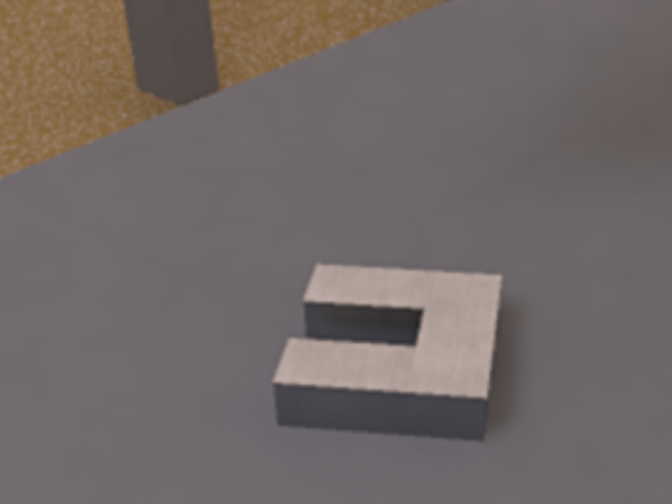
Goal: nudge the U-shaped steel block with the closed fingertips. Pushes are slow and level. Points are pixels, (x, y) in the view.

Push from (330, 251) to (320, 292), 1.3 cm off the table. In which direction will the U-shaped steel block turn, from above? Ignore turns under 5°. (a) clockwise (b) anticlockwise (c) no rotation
b
